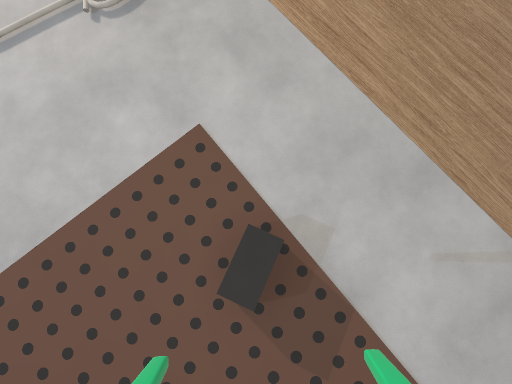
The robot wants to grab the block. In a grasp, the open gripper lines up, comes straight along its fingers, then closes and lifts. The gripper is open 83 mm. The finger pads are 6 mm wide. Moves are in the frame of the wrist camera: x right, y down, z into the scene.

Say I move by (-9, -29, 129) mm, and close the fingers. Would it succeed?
Yes
